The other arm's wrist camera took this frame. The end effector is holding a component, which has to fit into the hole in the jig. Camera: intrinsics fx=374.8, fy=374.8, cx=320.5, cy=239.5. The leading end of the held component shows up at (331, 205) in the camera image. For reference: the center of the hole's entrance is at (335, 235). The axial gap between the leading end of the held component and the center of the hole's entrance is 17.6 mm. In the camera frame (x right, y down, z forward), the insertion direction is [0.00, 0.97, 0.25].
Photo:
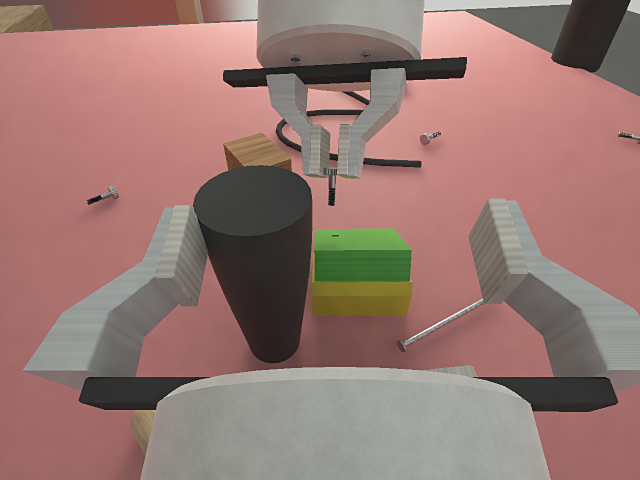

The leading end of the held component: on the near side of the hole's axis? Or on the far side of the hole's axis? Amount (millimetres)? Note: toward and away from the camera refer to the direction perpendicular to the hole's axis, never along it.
Can't tell exactly from this view: somewhere between 6 mm to the near side and 4 mm to the far side. A closer look or another angle would help.

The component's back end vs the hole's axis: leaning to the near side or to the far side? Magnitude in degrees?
Hard to tell from this view: probably between 7 degrees to the near side and 21 degrees to the far side. I'd look again from closer, or from another side.

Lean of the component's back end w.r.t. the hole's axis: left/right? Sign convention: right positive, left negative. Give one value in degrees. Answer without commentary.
+1

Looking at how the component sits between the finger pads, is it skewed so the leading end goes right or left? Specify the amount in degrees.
1 degree left
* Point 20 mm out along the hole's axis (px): (335, 200)
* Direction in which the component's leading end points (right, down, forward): [-0.02, 0.96, 0.26]
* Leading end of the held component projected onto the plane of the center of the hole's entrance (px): (331, 236)
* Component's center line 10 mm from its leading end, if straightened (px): (331, 186)
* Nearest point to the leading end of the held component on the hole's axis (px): (335, 204)
